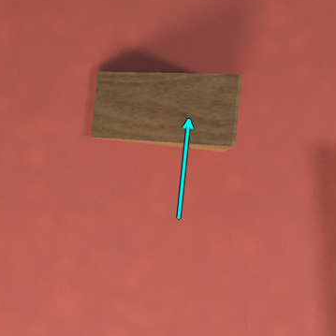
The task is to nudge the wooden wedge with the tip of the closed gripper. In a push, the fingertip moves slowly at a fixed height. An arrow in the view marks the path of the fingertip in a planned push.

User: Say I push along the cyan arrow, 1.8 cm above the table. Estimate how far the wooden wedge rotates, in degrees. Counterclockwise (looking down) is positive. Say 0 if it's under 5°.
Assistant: 21
